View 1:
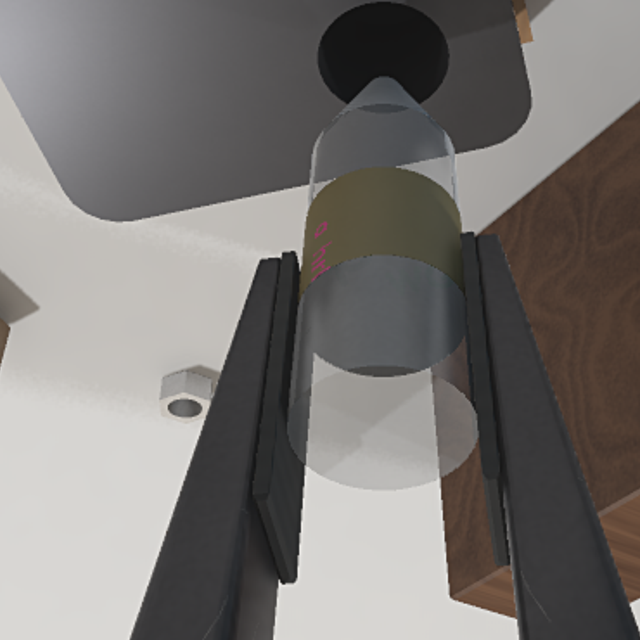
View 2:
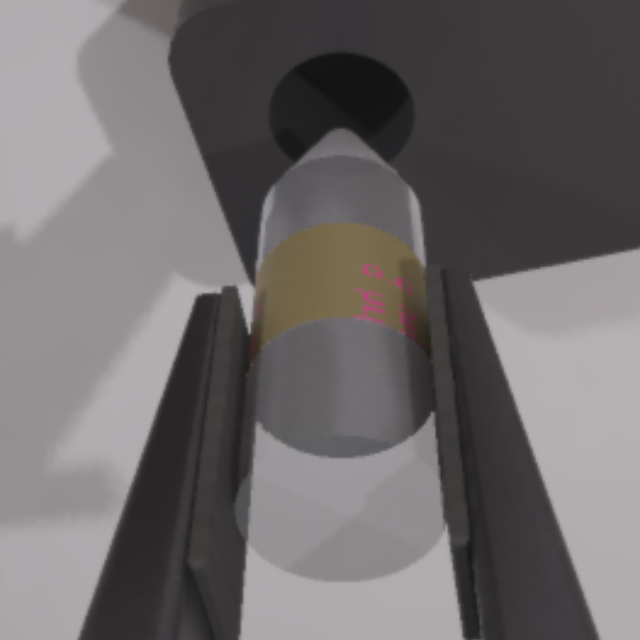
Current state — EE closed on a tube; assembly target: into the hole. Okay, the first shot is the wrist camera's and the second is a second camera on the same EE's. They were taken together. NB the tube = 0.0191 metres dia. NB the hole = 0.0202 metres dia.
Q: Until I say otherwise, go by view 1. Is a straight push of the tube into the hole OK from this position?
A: Yes. It's lined up and straight, so slide it straight in.

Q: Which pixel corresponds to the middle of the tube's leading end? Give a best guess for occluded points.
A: (383, 90)

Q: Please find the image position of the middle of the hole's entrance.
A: (383, 59)

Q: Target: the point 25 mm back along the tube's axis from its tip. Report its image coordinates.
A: (383, 200)

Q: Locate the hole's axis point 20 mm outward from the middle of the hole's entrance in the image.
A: (383, 137)

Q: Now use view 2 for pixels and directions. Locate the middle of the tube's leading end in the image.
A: (340, 143)

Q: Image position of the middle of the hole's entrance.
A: (341, 116)

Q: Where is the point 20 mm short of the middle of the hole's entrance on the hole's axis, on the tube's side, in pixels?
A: (341, 201)

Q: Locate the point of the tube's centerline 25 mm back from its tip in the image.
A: (341, 262)

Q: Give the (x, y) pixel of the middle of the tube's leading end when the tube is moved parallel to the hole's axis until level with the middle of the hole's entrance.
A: (341, 113)

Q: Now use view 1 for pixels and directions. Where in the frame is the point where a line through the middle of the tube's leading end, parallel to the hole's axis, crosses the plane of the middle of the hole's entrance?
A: (383, 62)
